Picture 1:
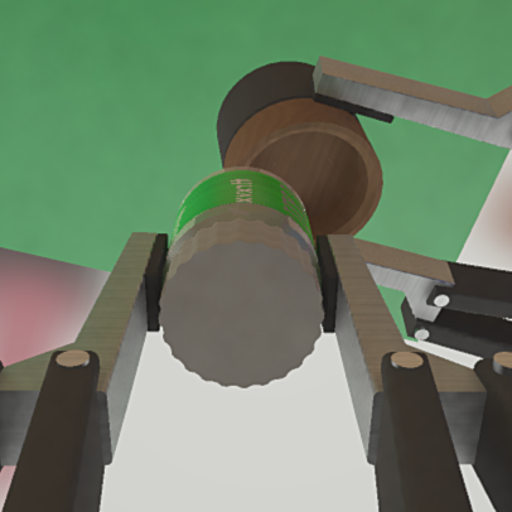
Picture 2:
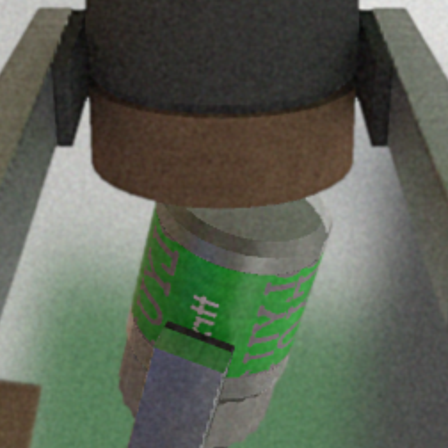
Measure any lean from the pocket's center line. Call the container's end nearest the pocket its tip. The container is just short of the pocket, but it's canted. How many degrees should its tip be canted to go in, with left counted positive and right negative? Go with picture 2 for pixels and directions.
+13°
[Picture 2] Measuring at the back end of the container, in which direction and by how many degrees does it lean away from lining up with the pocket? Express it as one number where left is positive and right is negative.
+13°
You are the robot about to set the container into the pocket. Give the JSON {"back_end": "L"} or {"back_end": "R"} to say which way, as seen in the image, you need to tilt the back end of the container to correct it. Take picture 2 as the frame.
{"back_end": "R"}
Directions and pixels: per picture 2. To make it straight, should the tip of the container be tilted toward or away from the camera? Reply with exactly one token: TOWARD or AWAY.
AWAY
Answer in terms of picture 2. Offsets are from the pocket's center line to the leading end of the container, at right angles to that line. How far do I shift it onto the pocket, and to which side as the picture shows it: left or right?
4.6 mm to the left
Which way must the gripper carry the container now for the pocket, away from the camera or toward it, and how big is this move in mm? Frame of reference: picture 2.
Toward the camera, 18.4 mm.
